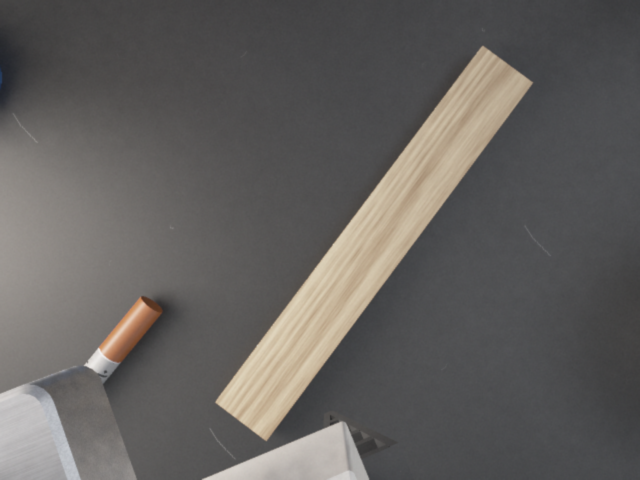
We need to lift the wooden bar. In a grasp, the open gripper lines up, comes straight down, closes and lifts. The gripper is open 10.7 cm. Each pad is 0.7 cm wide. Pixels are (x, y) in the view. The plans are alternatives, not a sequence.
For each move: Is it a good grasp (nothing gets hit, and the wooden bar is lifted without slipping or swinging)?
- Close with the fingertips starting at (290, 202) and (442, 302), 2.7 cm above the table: No
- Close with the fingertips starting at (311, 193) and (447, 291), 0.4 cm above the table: Yes
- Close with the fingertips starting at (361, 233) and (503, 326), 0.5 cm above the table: No
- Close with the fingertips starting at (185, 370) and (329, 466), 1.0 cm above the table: Yes
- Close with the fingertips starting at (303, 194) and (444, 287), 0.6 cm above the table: Yes
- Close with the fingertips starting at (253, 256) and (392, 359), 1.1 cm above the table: Yes
